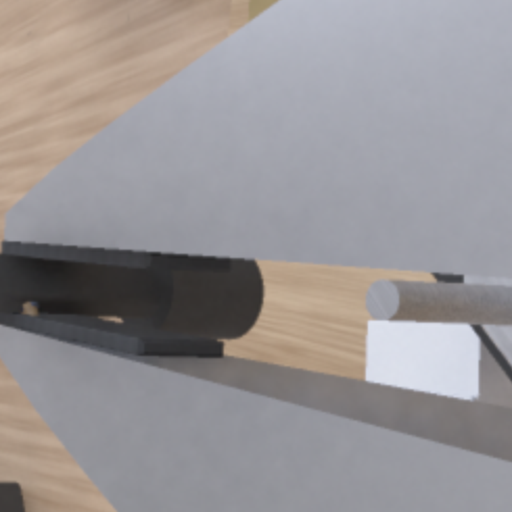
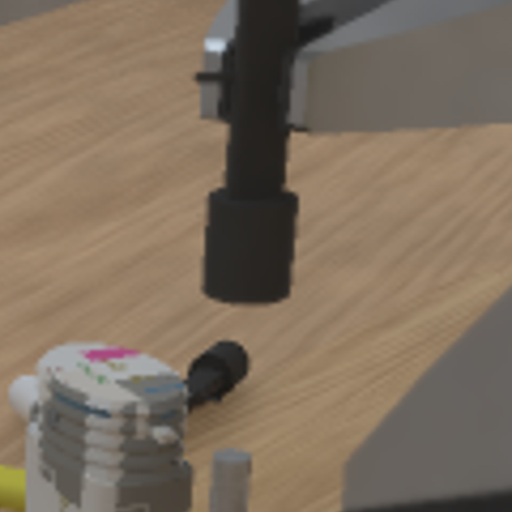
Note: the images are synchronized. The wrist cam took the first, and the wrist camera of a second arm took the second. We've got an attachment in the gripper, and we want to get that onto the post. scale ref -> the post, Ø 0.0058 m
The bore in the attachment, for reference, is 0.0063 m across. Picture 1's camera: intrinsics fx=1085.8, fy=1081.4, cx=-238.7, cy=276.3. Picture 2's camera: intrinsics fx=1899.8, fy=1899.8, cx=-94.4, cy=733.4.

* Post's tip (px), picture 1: (382, 300)
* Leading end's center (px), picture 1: (232, 293)
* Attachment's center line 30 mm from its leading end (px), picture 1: (31, 284)
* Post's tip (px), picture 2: (232, 455)
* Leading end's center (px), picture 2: (245, 293)
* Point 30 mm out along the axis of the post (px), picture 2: (248, 256)
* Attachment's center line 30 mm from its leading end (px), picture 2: (263, 75)
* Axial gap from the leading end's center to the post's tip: 24.7 mm
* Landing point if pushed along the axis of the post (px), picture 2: (232, 455)
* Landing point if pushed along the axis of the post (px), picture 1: (382, 300)
